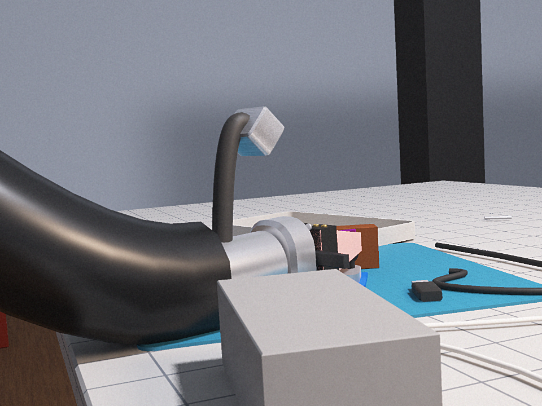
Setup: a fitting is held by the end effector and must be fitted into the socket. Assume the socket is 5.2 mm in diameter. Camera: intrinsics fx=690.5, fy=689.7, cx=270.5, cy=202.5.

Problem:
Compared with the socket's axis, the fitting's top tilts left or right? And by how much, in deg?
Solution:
Left, 4.7 deg
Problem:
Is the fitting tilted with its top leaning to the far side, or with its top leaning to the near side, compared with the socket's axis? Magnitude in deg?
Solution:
Unclear from this view: probably between 32.0 deg to the near side and 2.0 deg to the near side. A closer look or another angle would help.
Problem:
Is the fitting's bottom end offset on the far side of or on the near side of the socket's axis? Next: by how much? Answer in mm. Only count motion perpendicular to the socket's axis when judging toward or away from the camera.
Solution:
Unclear from this view: probably between 14 mm to the near side and 3 mm to the far side. I'd look again from closer, or from another side.
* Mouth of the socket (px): (350, 268)
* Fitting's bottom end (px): (352, 267)
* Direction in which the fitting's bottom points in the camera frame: [0.15, 0.97, 0.21]
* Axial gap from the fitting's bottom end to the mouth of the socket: 0 mm
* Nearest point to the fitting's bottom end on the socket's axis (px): (350, 267)
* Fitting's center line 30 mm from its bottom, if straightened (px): (350, 230)
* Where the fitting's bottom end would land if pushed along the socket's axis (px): (352, 268)
